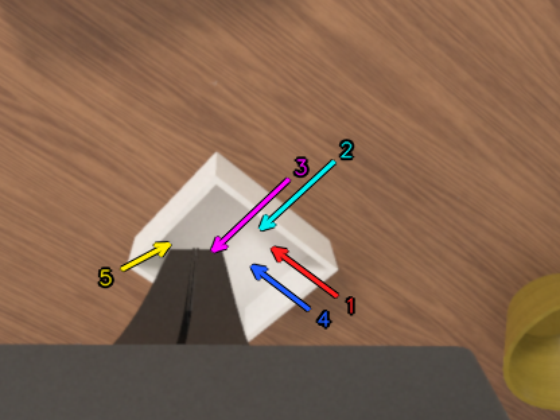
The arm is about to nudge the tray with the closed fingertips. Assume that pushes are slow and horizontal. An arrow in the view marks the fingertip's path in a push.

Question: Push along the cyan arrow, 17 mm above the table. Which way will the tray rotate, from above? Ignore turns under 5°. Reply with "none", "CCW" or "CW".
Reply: none
